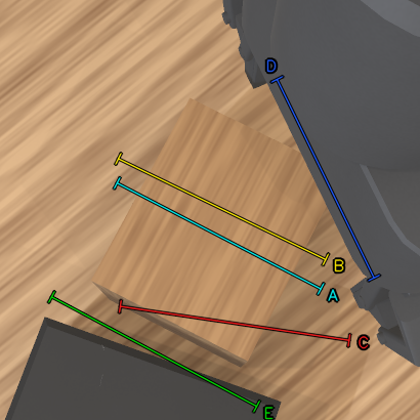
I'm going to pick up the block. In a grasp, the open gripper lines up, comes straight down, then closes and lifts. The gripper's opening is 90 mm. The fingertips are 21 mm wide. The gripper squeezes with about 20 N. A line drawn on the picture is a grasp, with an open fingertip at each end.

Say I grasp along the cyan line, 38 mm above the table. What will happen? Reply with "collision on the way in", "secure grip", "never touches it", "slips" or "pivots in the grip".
secure grip
